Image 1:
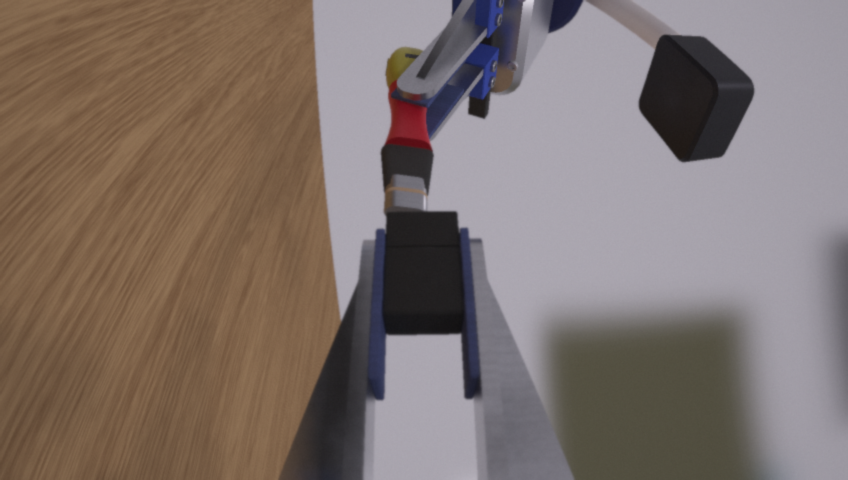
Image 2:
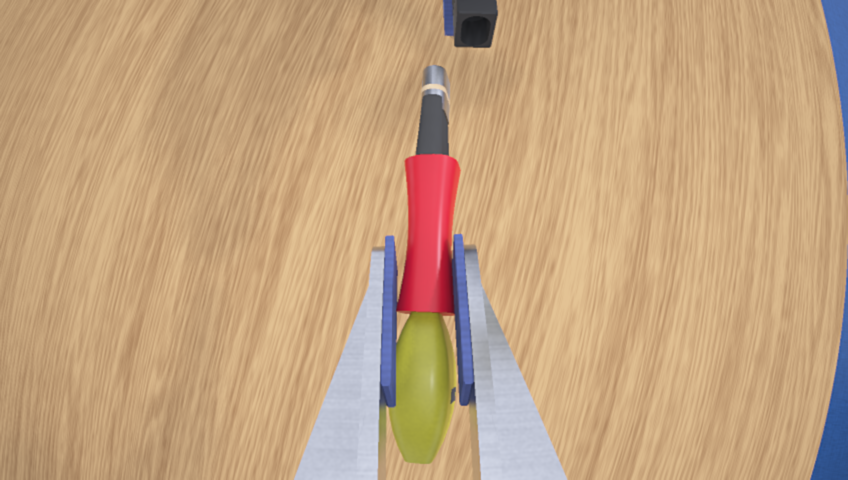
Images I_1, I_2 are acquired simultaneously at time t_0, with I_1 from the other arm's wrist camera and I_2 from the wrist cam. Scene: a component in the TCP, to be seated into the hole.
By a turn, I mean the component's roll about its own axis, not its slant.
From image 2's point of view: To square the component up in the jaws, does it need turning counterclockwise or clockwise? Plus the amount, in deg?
clockwise, 11 degrees

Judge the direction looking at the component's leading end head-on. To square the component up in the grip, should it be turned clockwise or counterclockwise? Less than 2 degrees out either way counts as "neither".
counterclockwise

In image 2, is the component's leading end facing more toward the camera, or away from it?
away

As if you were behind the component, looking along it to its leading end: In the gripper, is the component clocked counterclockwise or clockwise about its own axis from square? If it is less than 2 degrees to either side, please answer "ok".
counterclockwise
